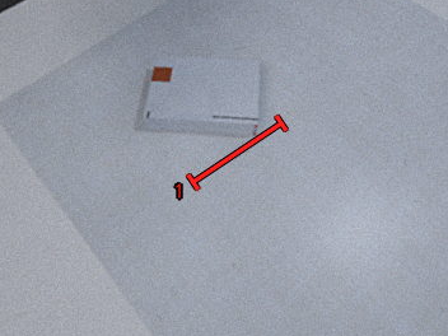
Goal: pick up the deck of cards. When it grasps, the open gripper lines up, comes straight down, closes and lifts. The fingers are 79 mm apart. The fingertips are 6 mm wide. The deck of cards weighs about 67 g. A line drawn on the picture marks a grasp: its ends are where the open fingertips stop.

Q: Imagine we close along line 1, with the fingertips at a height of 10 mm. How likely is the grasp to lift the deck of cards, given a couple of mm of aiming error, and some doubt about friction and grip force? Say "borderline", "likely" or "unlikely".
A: unlikely
